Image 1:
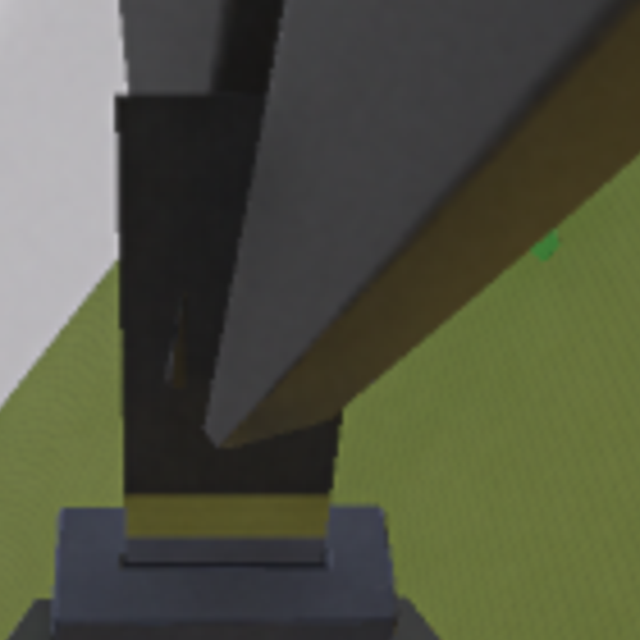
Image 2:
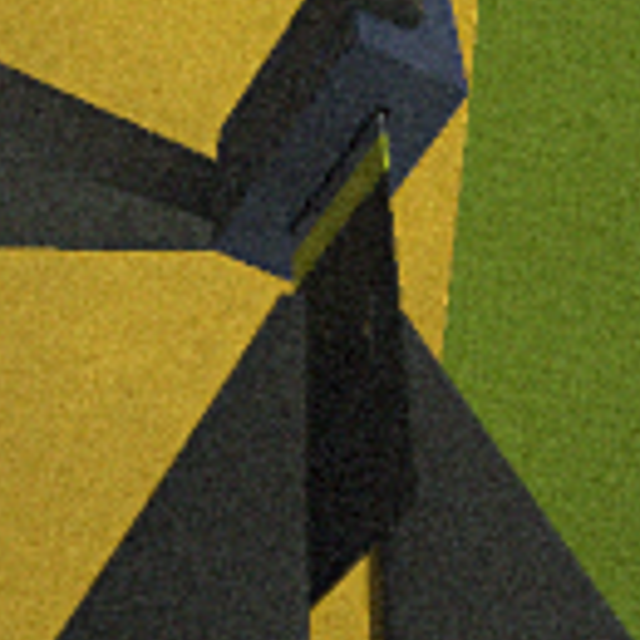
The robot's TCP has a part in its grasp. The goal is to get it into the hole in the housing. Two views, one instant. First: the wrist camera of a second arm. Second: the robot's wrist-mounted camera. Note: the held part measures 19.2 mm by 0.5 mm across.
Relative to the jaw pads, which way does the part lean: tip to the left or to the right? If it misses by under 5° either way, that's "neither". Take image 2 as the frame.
neither
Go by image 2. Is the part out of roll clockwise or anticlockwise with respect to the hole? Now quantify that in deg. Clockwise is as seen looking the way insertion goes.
0.0°
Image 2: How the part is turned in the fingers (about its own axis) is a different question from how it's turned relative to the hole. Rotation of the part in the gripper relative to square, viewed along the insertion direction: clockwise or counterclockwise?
Clockwise
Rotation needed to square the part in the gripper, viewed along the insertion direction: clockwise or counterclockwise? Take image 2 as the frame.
Counterclockwise
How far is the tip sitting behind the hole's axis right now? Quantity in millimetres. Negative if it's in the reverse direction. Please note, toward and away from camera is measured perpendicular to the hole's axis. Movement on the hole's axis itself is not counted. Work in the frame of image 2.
-0.1
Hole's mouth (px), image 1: (224, 561)
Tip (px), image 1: (224, 560)
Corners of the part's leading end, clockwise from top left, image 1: (129, 558), (318, 557), (318, 561), (129, 562)
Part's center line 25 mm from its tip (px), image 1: (235, 380)
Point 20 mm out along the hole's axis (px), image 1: (233, 421)
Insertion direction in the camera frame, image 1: [0.00, 0.74, 0.68]
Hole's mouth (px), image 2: (336, 174)
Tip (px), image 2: (336, 175)
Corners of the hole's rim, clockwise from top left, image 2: (377, 105), (390, 111), (297, 239), (284, 234)
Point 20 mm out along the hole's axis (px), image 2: (342, 296)
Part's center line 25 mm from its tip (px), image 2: (344, 330)
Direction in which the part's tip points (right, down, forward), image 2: [0.01, -0.48, 0.88]
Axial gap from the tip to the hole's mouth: 0.2 mm
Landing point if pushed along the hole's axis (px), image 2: (336, 174)
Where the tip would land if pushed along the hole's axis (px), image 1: (224, 561)
